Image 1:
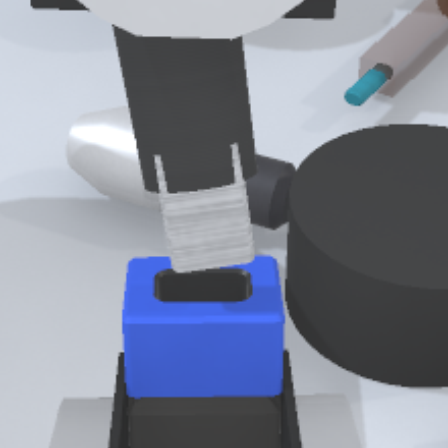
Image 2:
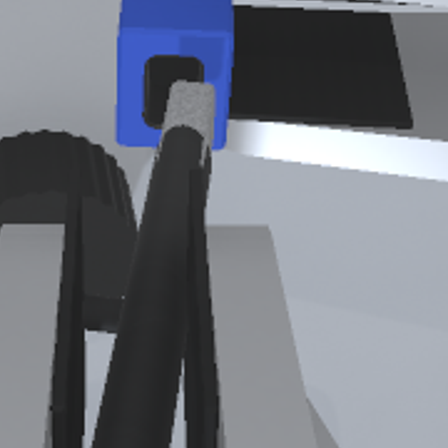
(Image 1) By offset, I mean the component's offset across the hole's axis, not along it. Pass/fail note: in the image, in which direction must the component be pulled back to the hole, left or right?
Left
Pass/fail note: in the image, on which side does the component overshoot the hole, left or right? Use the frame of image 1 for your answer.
Right
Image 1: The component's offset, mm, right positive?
0.9 mm
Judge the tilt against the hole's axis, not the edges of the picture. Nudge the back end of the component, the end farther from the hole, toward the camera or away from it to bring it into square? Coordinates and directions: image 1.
Toward the camera
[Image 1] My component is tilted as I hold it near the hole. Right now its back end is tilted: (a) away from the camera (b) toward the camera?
a
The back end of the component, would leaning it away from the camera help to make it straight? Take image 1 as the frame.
No
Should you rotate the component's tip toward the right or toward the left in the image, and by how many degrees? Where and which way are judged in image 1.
Toward the left, 8°
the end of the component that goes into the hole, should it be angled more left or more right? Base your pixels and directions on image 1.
left
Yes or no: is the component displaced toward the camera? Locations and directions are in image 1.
Yes
